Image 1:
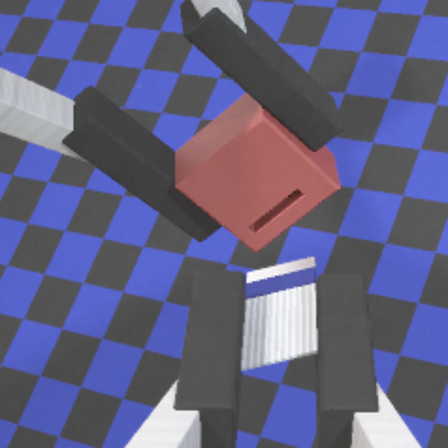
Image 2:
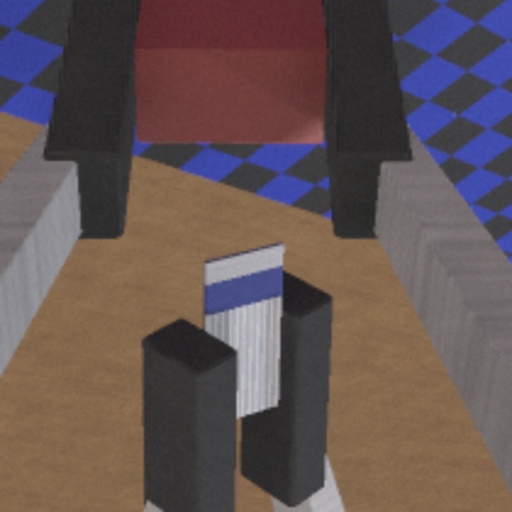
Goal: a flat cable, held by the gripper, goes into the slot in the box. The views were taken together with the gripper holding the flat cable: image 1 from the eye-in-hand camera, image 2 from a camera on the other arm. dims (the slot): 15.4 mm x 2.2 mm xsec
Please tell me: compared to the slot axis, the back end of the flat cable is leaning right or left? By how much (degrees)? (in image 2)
0 deg

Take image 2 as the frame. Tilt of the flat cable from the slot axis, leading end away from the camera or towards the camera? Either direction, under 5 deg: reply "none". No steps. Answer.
away

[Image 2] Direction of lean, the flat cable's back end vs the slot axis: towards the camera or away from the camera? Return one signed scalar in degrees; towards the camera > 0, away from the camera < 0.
7

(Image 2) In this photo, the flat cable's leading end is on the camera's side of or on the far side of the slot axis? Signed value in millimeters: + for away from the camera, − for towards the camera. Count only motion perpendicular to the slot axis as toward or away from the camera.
-5.7

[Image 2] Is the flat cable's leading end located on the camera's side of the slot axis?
yes

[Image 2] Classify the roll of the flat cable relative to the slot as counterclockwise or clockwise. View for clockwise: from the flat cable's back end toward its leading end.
clockwise

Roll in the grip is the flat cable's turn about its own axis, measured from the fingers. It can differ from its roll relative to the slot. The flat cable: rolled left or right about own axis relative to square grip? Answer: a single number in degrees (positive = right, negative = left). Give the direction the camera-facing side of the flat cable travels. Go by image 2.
-18
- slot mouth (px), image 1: [275, 212]
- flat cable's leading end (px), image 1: [281, 266]
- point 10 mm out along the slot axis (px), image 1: [278, 236]
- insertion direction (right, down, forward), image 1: [-0.18, -0.62, 0.76]
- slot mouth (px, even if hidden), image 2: [221, 75]
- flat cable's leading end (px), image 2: [244, 252]
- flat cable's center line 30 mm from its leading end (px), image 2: [241, 403]
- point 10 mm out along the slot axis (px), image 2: [220, 128]
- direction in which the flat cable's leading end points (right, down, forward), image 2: [0.05, -0.93, -0.37]
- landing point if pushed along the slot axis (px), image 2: [247, 94]
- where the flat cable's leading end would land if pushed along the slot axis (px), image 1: [272, 186]

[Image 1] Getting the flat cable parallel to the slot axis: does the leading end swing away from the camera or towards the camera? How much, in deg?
towards, 6 deg

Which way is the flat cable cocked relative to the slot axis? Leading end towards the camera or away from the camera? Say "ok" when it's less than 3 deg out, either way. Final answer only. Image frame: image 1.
away

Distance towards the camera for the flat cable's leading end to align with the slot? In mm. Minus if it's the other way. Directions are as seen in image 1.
-7.0

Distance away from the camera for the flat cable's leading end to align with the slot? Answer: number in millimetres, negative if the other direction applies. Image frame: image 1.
7.0
